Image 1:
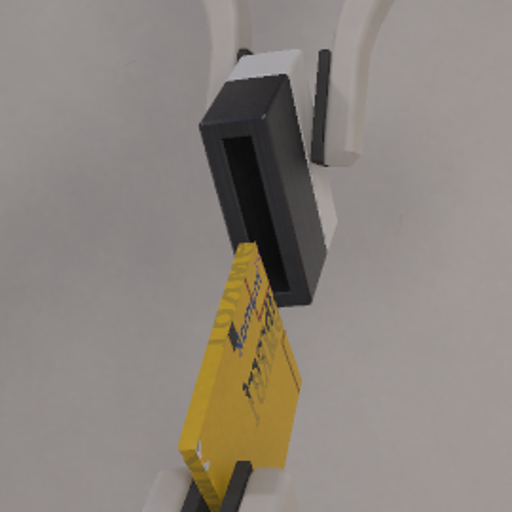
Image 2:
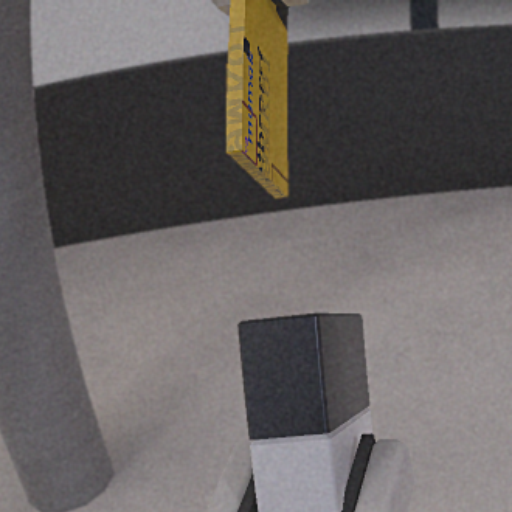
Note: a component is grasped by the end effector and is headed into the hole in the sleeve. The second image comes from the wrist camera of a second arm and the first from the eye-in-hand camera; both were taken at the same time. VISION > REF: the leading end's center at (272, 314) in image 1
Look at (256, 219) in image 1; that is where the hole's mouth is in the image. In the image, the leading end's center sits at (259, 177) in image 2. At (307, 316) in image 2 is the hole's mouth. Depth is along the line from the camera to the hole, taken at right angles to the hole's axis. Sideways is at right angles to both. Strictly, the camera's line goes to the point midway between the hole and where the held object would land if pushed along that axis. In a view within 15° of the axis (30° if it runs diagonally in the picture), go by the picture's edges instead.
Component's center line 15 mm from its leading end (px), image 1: (250, 402)
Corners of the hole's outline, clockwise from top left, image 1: (221, 140), (250, 136), (289, 292), (263, 294)
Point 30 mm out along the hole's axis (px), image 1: (201, 351)
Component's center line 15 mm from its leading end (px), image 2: (260, 76)
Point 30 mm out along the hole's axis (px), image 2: (295, 95)
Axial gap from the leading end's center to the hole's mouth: 19.8 mm
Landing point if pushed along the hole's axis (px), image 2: (268, 320)
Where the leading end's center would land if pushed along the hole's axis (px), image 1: (301, 231)
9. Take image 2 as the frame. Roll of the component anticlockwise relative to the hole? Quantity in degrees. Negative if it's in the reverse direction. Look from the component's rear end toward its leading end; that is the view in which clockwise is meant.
0
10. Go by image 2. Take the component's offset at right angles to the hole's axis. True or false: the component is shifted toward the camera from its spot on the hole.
False
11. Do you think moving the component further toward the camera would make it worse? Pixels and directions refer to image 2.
No
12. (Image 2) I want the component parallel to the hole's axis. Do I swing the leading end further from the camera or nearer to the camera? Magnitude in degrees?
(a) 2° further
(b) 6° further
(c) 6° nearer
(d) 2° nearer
b
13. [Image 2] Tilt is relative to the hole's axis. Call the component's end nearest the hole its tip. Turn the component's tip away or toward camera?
away
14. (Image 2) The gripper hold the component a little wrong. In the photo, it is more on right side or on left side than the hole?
Left side
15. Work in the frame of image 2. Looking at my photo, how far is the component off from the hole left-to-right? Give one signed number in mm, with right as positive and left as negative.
-5.3 mm
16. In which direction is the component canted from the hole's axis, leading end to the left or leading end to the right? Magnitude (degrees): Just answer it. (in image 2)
1° left
